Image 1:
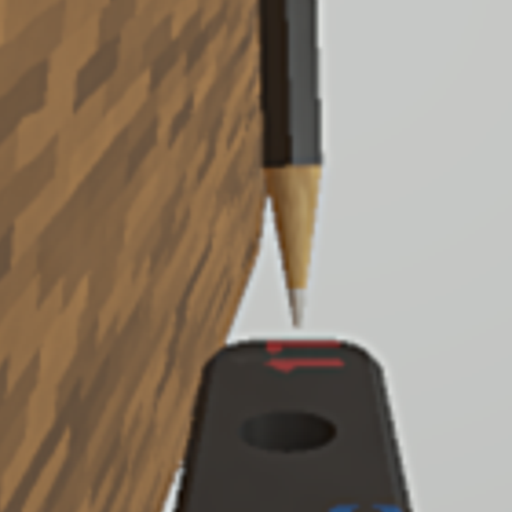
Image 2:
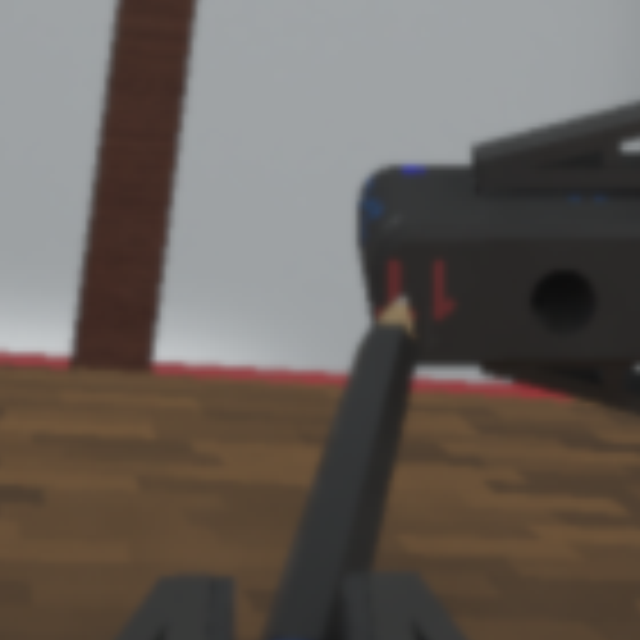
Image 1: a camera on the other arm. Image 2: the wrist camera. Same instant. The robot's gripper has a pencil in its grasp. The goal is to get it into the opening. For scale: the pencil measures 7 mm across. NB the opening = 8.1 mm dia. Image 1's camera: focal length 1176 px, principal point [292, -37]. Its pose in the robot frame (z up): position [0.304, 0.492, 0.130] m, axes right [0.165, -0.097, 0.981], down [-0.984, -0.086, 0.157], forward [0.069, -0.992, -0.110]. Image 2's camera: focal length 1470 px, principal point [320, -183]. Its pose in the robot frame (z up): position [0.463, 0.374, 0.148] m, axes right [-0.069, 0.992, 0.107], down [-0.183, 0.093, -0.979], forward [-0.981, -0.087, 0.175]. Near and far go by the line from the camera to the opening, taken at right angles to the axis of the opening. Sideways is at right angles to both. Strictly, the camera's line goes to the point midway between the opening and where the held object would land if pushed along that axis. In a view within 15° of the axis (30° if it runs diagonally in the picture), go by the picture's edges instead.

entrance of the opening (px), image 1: [287, 430]
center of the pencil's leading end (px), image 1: [297, 329]
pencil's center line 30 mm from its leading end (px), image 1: [288, 26]
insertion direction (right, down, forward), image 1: [0.00, 1.00, 0.02]
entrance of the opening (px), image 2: [563, 302]
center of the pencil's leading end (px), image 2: [401, 300]
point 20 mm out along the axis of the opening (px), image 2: [598, 359]
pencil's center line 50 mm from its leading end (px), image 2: [348, 495]
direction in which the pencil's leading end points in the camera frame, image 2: [0.15, -0.01, 0.99]
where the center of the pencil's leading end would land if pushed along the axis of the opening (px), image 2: [400, 295]
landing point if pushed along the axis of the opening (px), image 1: [297, 346]
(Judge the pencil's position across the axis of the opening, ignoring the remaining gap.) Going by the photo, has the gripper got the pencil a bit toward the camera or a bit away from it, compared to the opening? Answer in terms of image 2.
A bit toward the camera, 8.7 mm.
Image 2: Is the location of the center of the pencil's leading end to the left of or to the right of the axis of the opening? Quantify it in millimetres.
left, 18.0 mm
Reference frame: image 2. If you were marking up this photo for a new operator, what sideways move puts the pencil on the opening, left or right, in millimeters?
Right, 18.0 mm
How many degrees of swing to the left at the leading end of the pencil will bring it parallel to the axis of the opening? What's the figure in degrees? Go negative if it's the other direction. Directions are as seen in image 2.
10
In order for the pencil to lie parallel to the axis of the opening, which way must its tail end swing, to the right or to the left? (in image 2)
right
